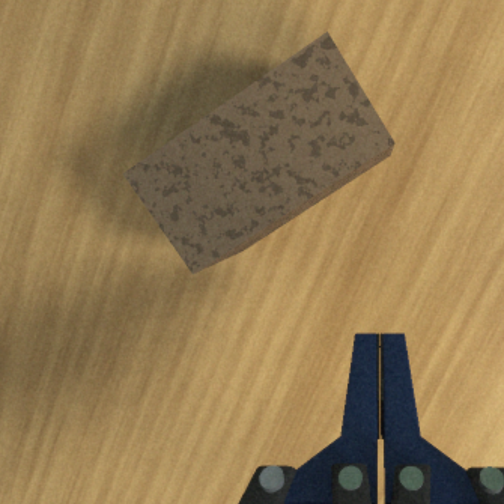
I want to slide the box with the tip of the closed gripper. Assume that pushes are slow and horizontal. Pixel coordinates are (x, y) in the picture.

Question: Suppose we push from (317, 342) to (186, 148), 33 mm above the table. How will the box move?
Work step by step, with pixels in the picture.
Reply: In the picture, it goes mostly up.
The center of mass is at (276, 163). Projected to the push's height, it's at (272, 162).
The push's line passes left of the center of mass.
Pushing up, left of the center of mass, turns it clockwise.
Answer: It slides, and turns clockwise by about 55° (seen from above).
